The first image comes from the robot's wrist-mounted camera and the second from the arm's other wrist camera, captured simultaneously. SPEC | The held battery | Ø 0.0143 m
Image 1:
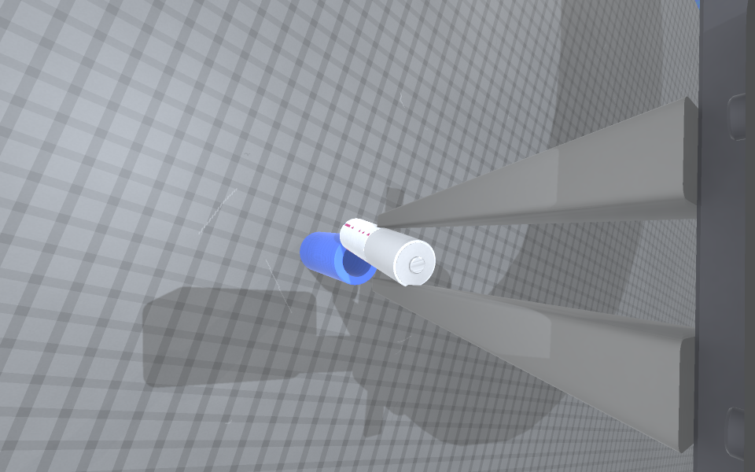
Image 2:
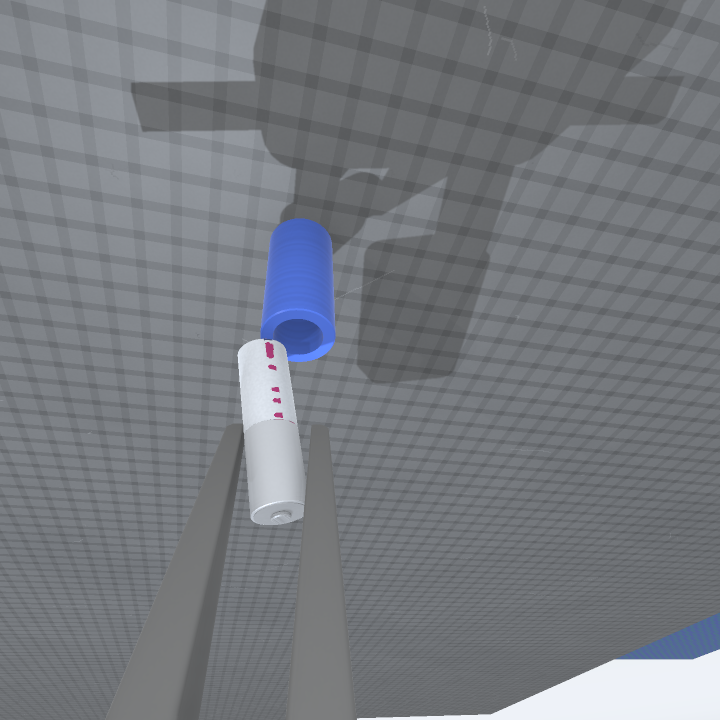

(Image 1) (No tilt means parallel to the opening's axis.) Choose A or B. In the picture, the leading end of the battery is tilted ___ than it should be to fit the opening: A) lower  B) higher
B
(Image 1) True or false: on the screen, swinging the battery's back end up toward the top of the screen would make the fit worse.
False
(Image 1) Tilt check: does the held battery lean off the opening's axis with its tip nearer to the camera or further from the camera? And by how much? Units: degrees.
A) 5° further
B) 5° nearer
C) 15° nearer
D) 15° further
A
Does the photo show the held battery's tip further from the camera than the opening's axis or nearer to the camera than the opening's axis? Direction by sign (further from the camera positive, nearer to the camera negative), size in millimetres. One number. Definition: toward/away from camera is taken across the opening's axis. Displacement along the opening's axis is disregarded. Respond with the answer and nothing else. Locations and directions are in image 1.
-4
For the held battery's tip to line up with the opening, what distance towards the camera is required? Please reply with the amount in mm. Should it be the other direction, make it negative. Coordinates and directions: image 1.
-4
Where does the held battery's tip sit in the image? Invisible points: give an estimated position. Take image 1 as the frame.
(355, 234)
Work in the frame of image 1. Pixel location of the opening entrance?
(357, 260)
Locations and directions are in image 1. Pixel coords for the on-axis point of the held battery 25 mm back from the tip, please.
(379, 246)
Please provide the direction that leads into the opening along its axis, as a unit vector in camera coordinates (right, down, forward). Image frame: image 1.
[-0.52, -0.04, 0.85]
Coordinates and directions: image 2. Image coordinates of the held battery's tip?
(262, 353)
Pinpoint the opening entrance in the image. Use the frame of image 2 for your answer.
(298, 337)
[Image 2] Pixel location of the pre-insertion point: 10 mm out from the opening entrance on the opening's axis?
(297, 362)
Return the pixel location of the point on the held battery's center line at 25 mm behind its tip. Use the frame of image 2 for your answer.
(270, 425)
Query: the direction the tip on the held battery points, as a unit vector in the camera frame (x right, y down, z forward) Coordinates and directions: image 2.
[-0.20, -0.78, 0.59]
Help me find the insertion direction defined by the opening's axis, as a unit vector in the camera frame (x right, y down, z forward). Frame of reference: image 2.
[-0.06, -0.73, 0.68]
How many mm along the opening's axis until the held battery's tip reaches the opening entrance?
2 mm
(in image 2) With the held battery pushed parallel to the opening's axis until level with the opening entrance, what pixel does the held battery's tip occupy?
(262, 347)
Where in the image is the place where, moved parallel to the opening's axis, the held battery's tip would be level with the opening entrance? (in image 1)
(352, 234)
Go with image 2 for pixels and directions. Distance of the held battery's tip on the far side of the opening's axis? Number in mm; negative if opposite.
5
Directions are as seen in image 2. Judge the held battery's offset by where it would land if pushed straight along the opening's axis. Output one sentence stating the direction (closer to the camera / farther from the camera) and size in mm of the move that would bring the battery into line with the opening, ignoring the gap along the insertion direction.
Move it 5 mm closer to the camera.
